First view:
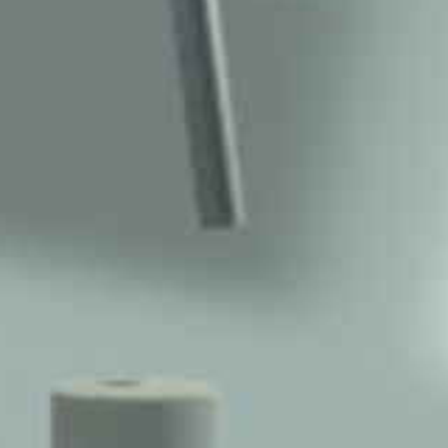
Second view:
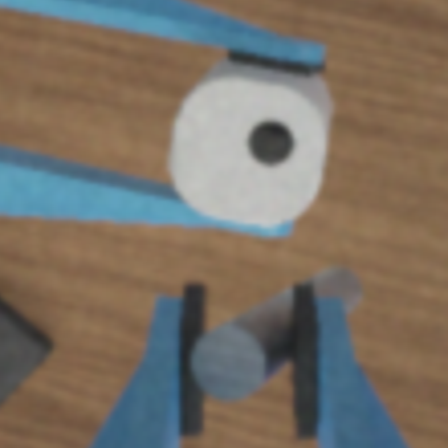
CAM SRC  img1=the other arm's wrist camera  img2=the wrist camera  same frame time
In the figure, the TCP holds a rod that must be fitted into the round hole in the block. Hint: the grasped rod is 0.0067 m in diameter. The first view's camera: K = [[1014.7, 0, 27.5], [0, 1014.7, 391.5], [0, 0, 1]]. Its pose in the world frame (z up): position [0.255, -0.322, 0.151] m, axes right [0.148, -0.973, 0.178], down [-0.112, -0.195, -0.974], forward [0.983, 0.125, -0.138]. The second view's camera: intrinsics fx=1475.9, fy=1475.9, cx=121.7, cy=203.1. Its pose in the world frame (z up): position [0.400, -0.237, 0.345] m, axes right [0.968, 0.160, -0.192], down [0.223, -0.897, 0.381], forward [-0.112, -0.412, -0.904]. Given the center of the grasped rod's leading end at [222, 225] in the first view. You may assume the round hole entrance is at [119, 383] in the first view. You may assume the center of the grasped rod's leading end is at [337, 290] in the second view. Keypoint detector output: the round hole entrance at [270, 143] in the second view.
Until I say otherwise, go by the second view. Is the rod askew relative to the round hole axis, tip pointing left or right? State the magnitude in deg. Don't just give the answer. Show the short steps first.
Tip at [337, 290]
50 mm back along its center line: [277, 330]
If it were straight, that would be at [329, 414]
The difference has a component of 54.7 px left
At about 9.53 px/mm, that's 54.7 / 9.53 = 5.7 mm
Its back end leans asin(5.7 / 50) = 7° that way, so its tip points right
Answer: 7° right
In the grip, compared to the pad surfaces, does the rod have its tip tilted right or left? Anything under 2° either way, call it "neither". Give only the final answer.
right
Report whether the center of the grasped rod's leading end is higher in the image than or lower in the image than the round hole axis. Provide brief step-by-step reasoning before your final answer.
Tip at [337, 290], round hole at [270, 143]
Gap along the axis ≈ 22.0 mm
Pushed straight in, it lands at [340, 252]
Its miss has a component of 107.2 px down in the image
Scale that way ≈ 6.44 px/mm
Offset = 107.2 / 6.44 = 16.6 mm
Answer: lower
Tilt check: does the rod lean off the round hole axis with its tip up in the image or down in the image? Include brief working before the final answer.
Tip at [337, 290]
50 mm back along its center line: [277, 330]
If it were straight, that would be at [329, 414]
The difference has a component of 77.6 px up in the image
At about 9.03 px/mm, that's 77.6 / 9.03 = 8.6 mm
Its back end leans asin(8.6 / 50) = 10° that way, so its tip points down in the image
Answer: down
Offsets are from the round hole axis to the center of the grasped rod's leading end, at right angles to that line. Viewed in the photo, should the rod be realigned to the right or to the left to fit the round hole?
Left
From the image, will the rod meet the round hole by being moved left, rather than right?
Yes
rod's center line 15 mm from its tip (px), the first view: [208, 121]
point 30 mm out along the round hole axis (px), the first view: [119, 161]
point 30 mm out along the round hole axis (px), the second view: [256, 180]
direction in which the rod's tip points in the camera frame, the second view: [0.27, -0.03, 0.96]
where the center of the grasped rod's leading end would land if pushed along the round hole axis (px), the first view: [220, 374]
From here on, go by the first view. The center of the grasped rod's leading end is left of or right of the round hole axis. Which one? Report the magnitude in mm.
14.3 mm right
